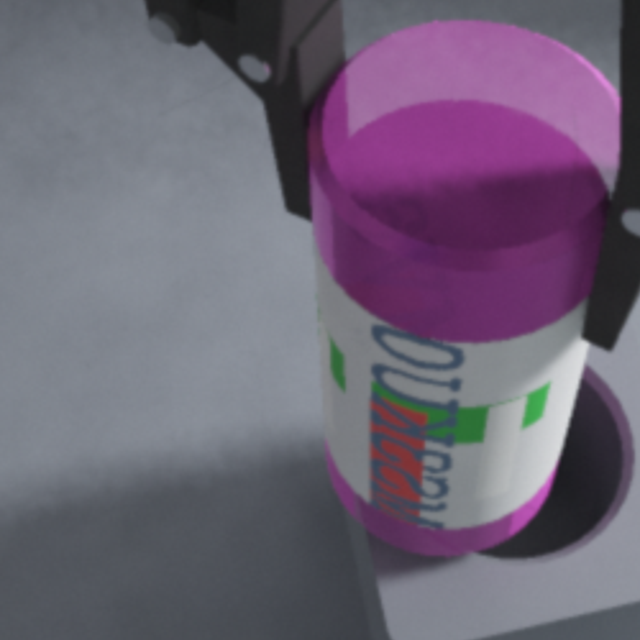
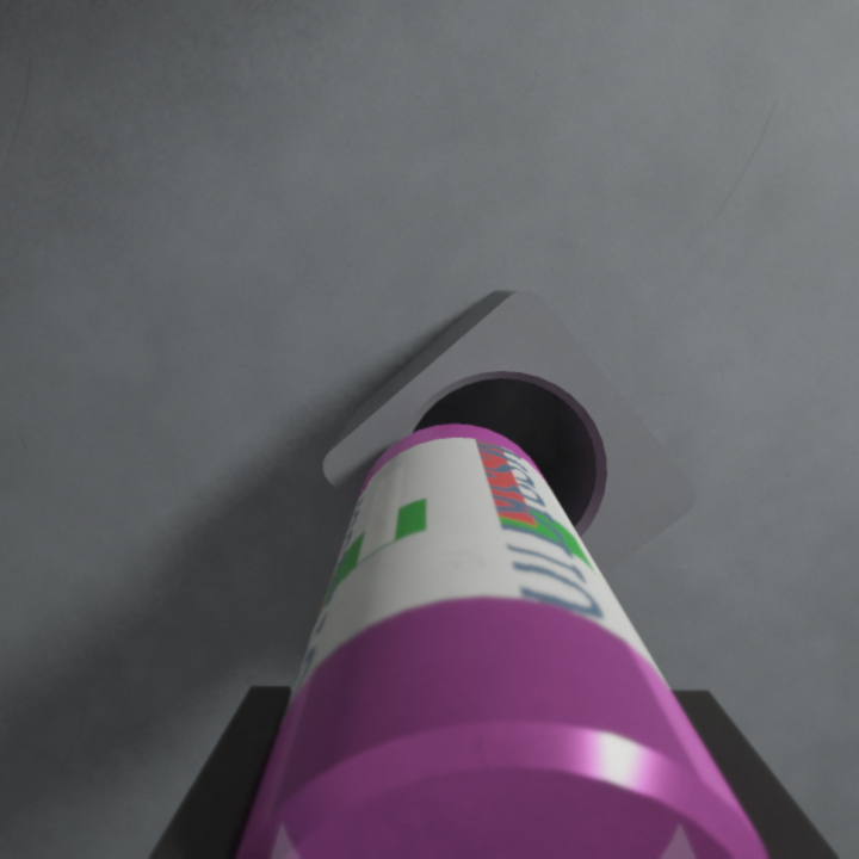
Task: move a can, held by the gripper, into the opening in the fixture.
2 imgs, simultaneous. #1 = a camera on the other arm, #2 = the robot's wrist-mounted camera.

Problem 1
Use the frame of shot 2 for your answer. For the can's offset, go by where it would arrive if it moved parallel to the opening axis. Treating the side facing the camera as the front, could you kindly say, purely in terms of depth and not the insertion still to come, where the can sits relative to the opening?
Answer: Behind it
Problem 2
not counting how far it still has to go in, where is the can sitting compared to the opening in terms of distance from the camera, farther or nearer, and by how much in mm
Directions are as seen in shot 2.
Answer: farther, 6.7 mm
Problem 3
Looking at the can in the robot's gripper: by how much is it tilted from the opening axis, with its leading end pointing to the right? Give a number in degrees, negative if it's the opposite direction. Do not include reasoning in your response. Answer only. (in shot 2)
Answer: -1.1
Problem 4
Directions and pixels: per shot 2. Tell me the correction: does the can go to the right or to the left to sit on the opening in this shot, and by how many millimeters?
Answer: To the right, 12.5 millimeters
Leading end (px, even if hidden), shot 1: (440, 449)
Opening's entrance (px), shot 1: (508, 443)
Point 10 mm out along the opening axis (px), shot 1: (512, 420)
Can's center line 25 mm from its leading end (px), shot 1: (446, 388)
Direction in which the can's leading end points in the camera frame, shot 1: [-0.03, 0.62, 0.79]
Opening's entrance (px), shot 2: (500, 476)
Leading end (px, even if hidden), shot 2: (453, 514)
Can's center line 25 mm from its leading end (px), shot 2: (458, 561)
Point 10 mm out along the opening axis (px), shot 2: (504, 490)
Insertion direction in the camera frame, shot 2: [0.02, -0.23, 0.97]
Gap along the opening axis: 0.26 cm
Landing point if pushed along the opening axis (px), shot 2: (453, 511)
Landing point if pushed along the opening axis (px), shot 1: (440, 455)
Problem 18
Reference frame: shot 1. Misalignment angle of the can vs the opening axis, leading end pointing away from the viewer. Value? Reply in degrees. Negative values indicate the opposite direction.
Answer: 0.4
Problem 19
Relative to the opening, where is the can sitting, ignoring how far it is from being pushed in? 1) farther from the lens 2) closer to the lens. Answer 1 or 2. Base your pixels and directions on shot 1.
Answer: 2
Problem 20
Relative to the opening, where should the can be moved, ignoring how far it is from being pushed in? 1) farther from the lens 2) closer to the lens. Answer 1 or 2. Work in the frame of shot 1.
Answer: 1
